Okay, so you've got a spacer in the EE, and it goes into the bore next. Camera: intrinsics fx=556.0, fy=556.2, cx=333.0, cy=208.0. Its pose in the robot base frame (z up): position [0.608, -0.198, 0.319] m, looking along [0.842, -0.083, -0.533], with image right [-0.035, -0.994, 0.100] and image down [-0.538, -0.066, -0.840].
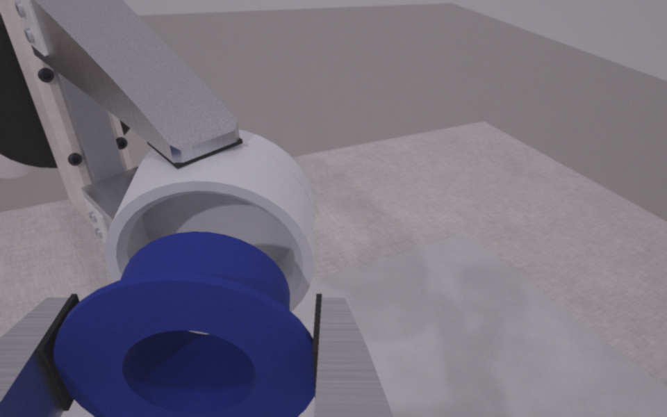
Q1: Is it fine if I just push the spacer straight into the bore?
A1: Yes. It's lined up and straight, so guide it straight in.

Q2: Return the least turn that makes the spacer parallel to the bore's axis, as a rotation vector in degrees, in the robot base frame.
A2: [0, 0, 0]

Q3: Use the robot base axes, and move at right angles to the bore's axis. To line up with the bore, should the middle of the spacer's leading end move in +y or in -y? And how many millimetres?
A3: +y, 0.7 mm

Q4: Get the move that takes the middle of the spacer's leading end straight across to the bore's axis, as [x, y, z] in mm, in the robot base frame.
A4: [0.1, 0.7, -0.9]
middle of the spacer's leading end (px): (207, 296)
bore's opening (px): (211, 266)
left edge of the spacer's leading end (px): (121, 281)
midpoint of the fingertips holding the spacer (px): (202, 324)
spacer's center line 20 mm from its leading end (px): (191, 368)
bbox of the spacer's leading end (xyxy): [122, 231, 289, 350]
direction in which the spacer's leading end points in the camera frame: [-0.03, -0.59, 0.81]
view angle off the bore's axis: 43 degrees

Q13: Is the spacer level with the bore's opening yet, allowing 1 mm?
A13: no
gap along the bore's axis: 11.0 mm
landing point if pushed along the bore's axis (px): (214, 264)
